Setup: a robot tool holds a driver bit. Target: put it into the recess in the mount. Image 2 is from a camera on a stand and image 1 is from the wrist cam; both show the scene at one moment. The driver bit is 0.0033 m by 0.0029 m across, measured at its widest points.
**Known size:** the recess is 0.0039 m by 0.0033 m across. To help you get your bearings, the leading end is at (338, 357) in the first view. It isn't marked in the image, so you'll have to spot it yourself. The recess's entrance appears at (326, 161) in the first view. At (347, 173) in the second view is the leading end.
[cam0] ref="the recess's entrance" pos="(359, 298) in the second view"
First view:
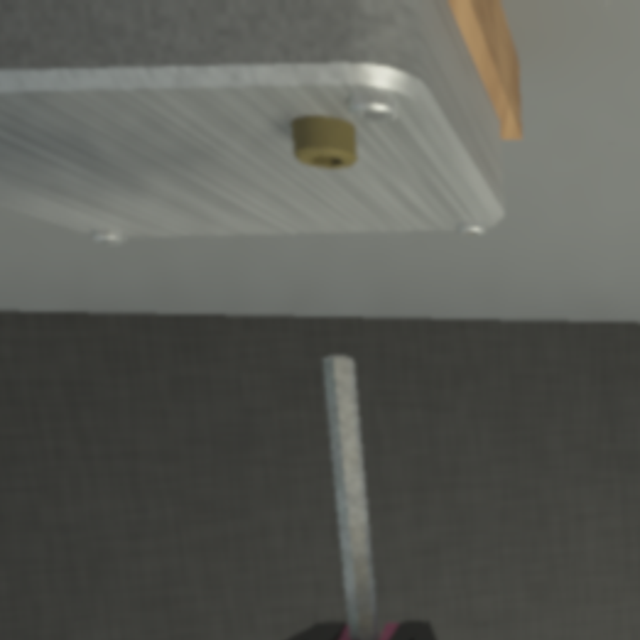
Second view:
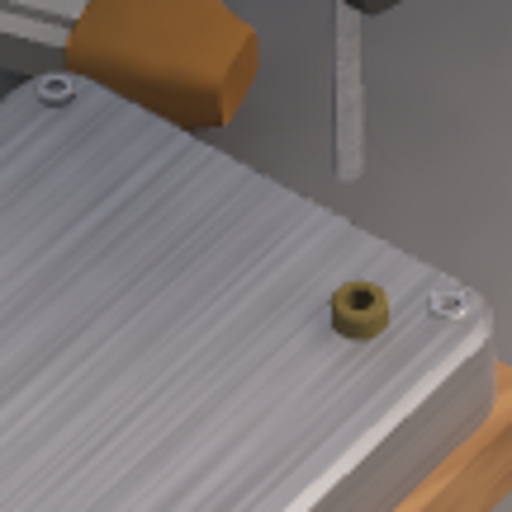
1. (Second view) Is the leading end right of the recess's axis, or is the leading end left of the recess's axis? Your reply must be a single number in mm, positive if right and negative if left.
-0.6
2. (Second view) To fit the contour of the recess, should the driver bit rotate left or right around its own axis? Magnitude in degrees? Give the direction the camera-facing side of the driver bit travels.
Hard to tell from this view: somewhere between 13° left and 20° right. I'd look again from closer, or from another side.
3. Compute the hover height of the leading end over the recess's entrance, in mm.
20.6 mm
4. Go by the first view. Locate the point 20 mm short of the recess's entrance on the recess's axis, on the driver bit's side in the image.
(342, 352)
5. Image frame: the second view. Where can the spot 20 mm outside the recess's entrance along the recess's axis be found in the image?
(353, 178)
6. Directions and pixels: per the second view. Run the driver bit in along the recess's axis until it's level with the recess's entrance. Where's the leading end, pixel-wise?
(353, 297)
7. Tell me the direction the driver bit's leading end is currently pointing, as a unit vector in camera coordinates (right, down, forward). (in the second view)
[-0.04, 0.68, 0.73]
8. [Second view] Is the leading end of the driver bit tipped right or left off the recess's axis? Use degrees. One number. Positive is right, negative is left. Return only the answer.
-1
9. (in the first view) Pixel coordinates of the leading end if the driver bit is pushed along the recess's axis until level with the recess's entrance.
(321, 162)
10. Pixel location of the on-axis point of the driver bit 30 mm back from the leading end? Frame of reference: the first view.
(362, 616)
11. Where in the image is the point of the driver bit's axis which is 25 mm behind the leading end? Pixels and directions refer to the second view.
(345, 14)
